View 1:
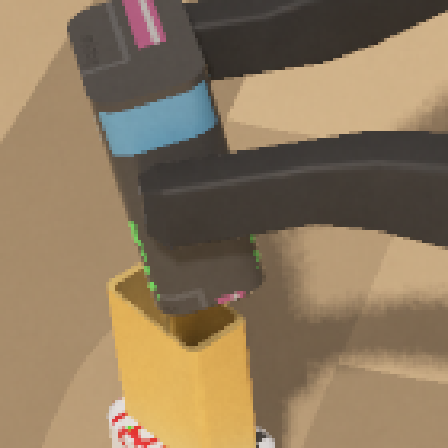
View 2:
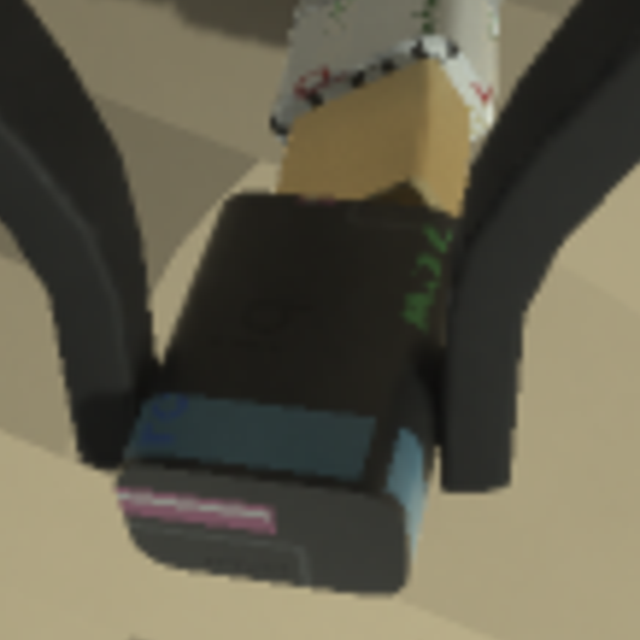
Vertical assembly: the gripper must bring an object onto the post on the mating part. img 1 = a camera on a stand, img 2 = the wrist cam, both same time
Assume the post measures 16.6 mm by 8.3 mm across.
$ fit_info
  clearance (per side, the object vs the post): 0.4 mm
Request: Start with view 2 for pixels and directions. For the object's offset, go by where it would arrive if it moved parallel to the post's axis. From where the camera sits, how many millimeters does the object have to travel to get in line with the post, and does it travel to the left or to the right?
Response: 1.1 mm, to the right

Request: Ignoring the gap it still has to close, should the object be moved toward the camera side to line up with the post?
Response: No

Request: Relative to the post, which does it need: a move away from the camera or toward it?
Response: away

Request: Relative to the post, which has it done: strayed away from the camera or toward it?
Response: toward

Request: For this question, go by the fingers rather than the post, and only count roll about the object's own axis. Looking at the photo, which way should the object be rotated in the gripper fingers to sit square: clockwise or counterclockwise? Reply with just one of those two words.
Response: clockwise

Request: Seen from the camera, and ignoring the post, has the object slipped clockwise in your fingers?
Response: No

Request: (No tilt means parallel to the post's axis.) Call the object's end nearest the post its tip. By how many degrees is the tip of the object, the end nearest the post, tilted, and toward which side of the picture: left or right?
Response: 5.9° to the right

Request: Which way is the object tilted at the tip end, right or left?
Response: Right

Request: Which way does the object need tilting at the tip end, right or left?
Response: Left

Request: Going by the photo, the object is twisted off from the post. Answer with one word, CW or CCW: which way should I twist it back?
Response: CCW

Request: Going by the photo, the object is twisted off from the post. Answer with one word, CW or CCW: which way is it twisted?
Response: CW

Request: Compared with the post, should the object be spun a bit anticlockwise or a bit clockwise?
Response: anticlockwise

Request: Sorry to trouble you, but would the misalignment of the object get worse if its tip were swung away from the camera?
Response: No
